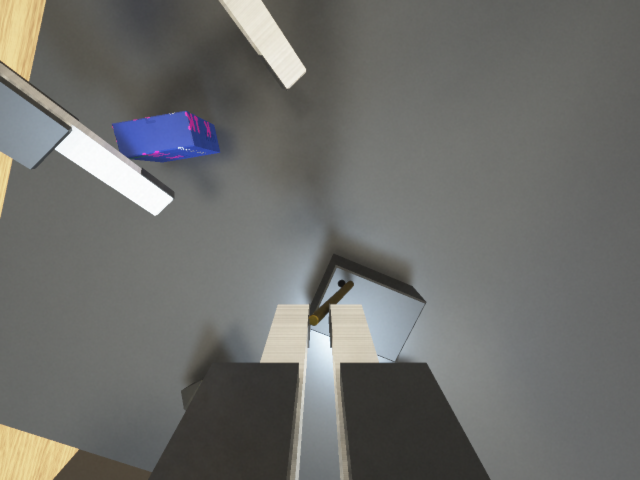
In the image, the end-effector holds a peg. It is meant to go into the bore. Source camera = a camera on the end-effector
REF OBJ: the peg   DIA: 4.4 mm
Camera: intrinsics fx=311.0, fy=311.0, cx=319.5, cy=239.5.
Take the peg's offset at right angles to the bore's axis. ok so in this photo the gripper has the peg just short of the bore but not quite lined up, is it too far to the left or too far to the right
too far to the right
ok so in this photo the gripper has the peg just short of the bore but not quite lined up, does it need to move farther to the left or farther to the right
farther to the left
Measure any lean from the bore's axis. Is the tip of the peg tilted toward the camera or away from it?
away
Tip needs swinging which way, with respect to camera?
Toward the camera.
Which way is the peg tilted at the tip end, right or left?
Right
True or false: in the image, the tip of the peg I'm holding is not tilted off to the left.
True
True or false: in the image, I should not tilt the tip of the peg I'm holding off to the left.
False
